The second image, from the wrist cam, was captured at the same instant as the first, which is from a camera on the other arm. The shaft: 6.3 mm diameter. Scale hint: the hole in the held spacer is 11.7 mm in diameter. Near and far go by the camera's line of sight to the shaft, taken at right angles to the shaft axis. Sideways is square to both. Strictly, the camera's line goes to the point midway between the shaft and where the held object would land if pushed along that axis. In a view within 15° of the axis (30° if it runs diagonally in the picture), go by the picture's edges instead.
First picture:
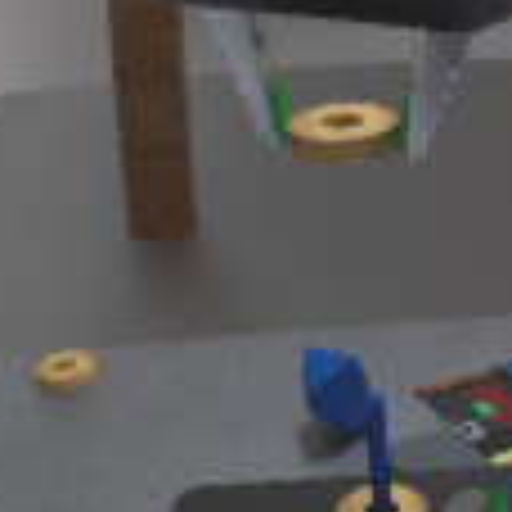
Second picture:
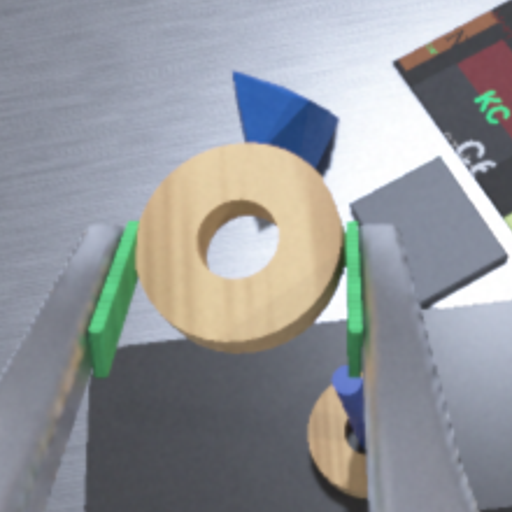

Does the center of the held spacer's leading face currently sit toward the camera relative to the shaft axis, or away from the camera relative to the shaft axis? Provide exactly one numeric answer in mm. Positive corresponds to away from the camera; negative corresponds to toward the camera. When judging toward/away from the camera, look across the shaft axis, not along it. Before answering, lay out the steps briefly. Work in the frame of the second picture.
The second picture: lower end at x=246, y=254, shaft at x=346, y=379
The first picture: lower end at x=343, y=144, shaft at x=374, y=397
Let g be the gap along the axis, d the offset away from the second picture's camera, and s the offset to the right in the second picture
s ≈ -6.6 mm
In the second picture it looks 22.1 mm out along the axis: 0.32 g + 0.95 d + 0.04 s = 22.1
In the first picture it looks 67.5 mm out along the axis: 0.88 g + 0.45 d + 0.16 s = 67.5
Solving: g = 79.6 mm, d = -3.3 mm
Answer: -3.3
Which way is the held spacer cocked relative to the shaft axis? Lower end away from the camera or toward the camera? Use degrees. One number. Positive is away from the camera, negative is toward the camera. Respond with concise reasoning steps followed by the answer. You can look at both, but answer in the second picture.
If it were straight, the held spacer would be seen about 27° from end-on
It's seen about 23° from end-on
Its top leans 27 - 23 = 4° toward the camera, so its lower end points away from the camera
Answer: 4
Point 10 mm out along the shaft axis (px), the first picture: x=372, y=367
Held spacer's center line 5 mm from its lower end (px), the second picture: x=239, y=242
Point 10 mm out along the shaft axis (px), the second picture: x=340, y=364
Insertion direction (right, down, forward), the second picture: [0.14, 0.49, 0.86]
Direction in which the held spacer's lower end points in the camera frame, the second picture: [0.14, 0.42, 0.90]
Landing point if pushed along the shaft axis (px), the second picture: x=325, y=408
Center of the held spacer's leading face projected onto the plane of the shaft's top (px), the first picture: x=357, y=407
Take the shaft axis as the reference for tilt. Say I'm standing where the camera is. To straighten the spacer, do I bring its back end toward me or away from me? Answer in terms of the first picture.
Away
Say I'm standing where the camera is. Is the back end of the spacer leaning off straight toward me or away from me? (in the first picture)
Toward
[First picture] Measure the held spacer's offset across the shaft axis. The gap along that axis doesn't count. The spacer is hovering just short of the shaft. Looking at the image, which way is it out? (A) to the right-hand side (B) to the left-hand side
B
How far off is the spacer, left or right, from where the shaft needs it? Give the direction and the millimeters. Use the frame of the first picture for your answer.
5.1 mm left
